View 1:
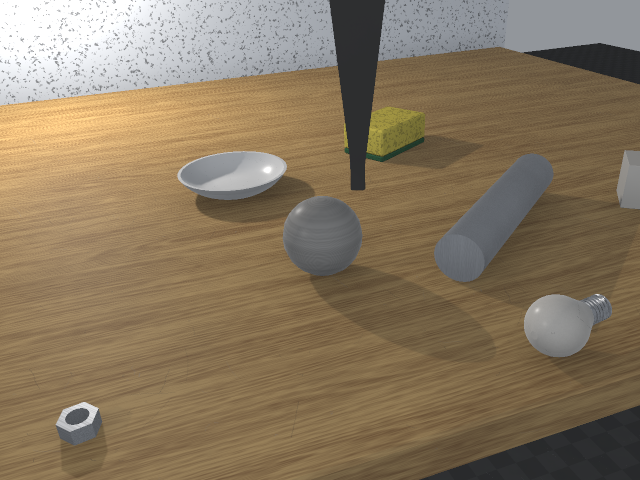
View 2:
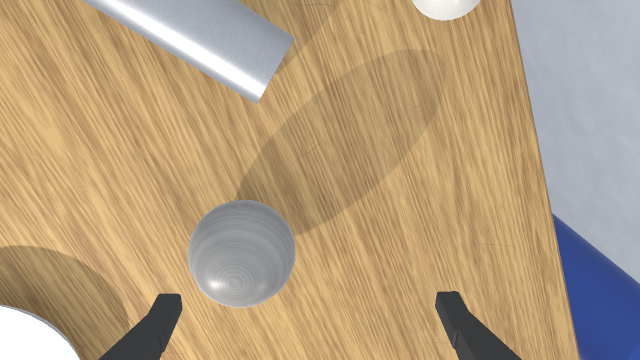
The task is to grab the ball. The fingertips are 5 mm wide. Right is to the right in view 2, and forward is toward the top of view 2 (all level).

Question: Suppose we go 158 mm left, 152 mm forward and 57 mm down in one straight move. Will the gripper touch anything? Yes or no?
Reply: No
